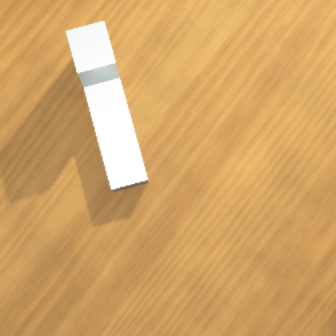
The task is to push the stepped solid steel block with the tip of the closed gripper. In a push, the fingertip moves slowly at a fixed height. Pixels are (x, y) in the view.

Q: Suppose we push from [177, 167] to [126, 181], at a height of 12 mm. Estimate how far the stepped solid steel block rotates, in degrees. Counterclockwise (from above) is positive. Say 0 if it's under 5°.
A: -13
